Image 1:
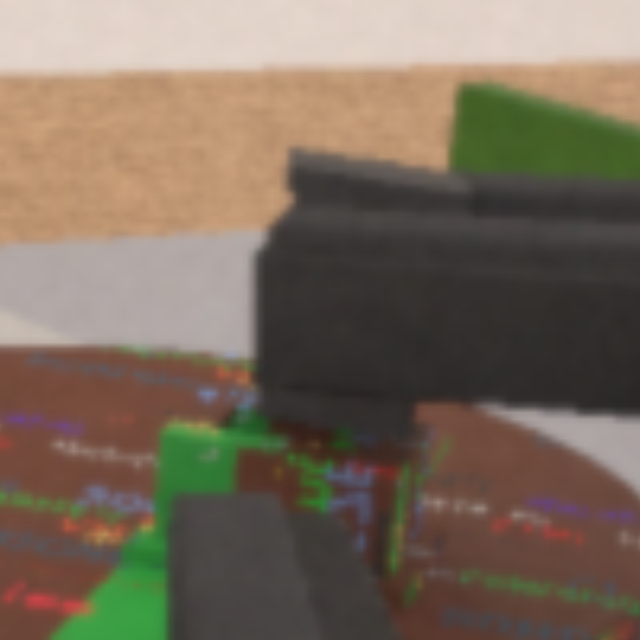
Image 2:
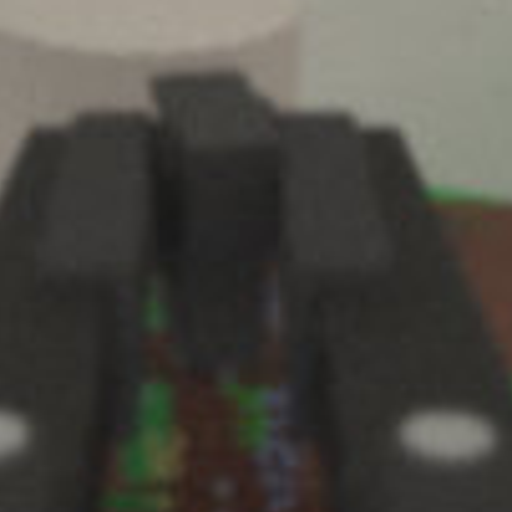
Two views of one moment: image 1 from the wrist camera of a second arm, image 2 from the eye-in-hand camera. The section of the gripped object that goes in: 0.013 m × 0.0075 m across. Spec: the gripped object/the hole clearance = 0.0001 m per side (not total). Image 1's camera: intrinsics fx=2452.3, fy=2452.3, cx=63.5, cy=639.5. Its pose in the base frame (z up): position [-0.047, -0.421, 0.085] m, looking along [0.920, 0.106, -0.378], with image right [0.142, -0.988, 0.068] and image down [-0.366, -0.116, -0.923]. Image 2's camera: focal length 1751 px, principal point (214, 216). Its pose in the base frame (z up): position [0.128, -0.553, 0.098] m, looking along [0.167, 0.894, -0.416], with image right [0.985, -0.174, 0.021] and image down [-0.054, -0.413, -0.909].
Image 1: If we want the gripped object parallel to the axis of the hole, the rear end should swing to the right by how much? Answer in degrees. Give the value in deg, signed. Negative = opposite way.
-4

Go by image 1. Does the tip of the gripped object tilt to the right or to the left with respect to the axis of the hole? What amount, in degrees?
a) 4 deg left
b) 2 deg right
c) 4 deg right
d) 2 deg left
a

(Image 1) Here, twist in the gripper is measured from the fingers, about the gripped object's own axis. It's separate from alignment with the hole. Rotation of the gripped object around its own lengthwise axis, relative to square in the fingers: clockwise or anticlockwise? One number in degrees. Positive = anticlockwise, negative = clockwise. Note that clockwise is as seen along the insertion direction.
14

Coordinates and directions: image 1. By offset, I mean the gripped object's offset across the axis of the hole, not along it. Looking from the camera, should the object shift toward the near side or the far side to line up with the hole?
Far side

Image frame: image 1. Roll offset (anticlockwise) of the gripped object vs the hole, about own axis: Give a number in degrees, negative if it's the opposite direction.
13

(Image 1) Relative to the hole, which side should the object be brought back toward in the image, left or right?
Left

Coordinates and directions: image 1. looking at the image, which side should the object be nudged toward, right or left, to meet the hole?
left

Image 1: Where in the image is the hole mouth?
(299, 428)

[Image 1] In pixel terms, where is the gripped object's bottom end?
(331, 418)

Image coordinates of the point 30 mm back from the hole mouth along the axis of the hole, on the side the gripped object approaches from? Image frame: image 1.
(338, 71)

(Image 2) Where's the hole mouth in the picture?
(213, 328)

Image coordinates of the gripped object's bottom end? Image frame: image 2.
(208, 328)

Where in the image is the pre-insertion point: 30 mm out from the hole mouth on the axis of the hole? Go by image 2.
(220, 4)

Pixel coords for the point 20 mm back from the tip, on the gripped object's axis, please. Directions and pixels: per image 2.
(215, 120)

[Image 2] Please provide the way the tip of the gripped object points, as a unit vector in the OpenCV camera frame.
[-0.03, 0.88, 0.48]

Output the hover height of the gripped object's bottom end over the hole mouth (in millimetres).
1.5 mm

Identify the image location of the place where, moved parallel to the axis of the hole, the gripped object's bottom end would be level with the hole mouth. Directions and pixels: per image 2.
(208, 343)

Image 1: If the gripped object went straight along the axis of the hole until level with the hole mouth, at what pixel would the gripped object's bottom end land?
(329, 435)

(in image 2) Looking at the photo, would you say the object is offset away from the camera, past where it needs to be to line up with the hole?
No

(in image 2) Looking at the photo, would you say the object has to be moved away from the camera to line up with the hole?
Yes
